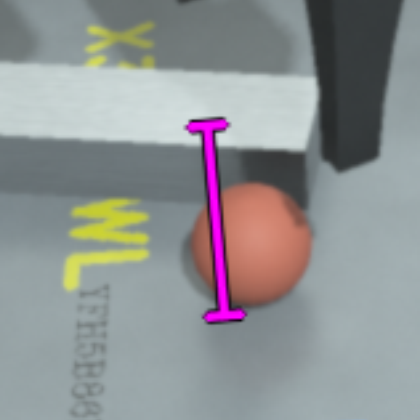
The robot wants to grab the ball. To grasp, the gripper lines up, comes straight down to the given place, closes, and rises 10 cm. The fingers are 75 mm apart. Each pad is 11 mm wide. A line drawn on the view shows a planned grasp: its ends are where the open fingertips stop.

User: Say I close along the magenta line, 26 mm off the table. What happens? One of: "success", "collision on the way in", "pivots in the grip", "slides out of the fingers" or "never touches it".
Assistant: slides out of the fingers
